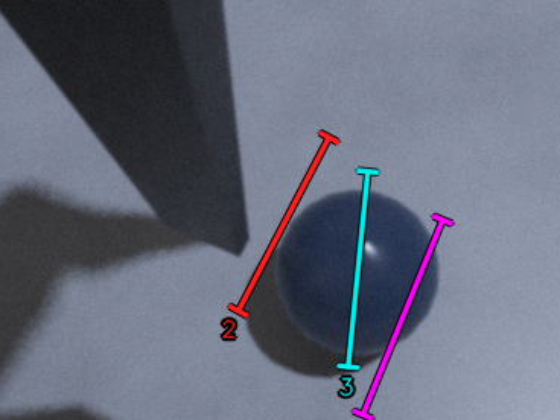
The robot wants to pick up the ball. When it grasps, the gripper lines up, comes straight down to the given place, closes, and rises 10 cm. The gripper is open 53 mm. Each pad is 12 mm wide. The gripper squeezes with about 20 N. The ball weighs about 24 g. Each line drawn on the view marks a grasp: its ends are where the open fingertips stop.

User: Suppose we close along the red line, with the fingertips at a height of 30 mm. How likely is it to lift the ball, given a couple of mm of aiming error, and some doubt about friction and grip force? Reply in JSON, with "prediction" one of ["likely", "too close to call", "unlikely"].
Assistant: {"prediction": "unlikely"}
